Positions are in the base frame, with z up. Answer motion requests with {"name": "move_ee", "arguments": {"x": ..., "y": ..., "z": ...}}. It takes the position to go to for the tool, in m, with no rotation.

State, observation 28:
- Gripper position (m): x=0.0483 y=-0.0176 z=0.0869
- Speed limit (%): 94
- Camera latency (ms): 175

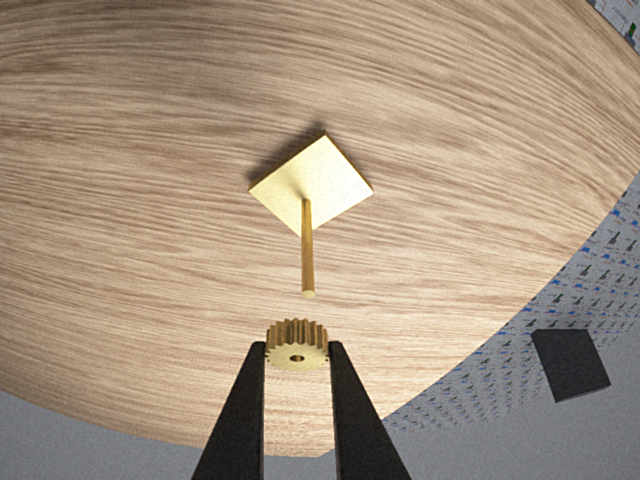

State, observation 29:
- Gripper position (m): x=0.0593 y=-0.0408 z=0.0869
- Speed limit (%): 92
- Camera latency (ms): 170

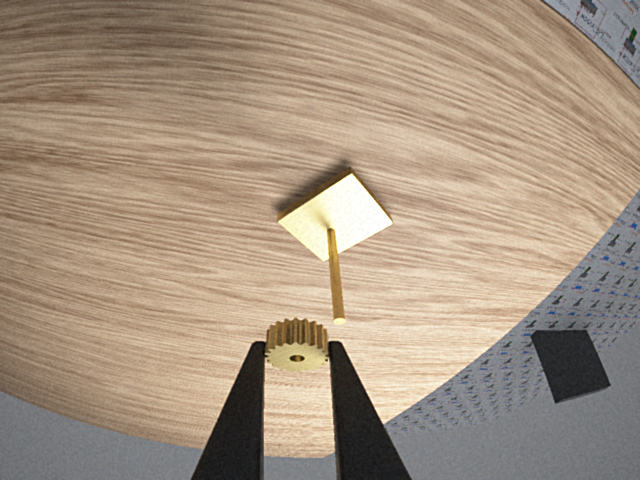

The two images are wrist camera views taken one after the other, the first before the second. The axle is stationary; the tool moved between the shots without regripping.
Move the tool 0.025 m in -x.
{"name": "move_ee", "arguments": {"x": 0.0343, "y": -0.0408, "z": 0.0869}}
